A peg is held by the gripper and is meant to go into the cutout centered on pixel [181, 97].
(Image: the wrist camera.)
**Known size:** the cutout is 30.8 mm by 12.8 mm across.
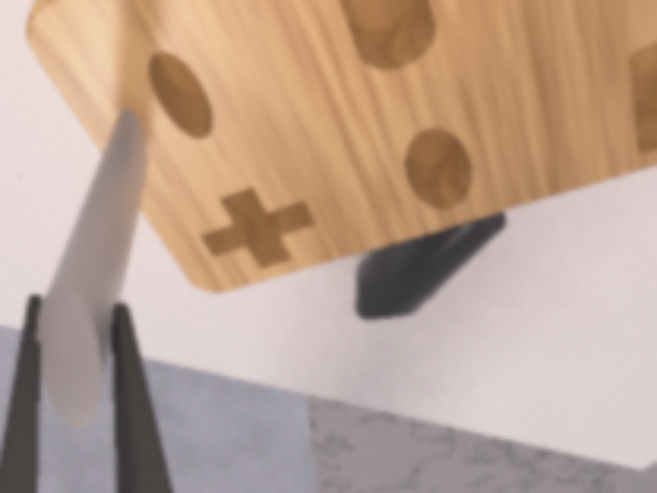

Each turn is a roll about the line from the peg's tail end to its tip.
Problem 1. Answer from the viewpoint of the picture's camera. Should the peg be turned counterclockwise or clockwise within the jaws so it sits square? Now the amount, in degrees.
14° clockwise
